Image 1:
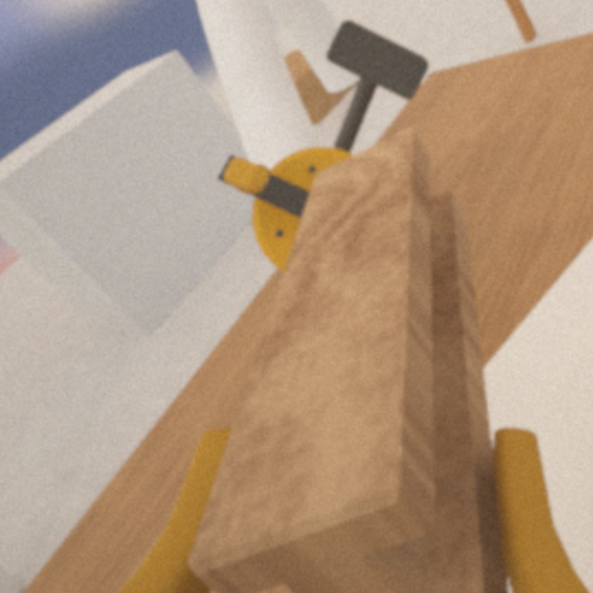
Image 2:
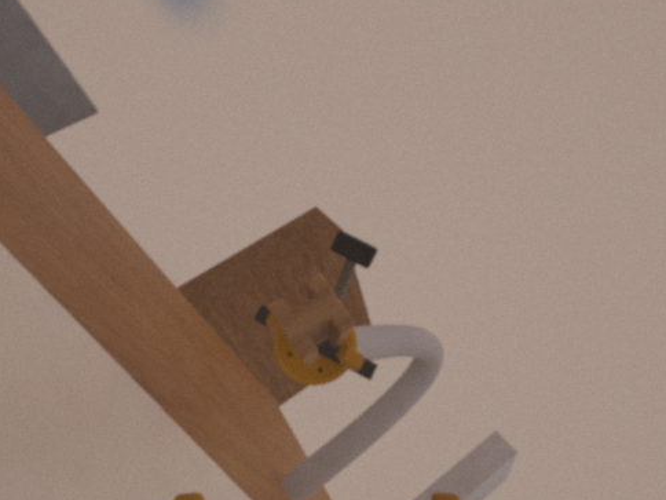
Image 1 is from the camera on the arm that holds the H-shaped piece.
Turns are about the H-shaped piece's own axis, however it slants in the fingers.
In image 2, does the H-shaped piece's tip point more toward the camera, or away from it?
toward
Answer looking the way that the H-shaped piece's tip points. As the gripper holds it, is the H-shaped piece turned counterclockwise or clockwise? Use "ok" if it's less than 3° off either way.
counterclockwise
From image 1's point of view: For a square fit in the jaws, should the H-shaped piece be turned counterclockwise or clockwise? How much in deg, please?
28.1° clockwise
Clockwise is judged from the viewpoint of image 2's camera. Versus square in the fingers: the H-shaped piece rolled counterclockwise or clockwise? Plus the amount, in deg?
28.1° clockwise
